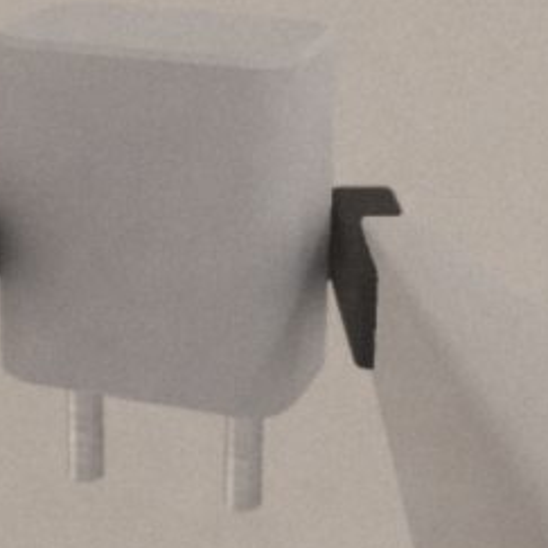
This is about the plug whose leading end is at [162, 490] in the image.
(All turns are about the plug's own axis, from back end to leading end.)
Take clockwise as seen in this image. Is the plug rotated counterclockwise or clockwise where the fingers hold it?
clockwise

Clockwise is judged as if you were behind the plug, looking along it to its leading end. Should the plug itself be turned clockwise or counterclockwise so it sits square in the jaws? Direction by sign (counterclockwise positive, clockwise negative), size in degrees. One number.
+21

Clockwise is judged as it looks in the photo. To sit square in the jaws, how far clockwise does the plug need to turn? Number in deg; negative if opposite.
-21

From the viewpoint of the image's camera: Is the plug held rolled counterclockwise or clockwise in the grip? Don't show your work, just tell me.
clockwise
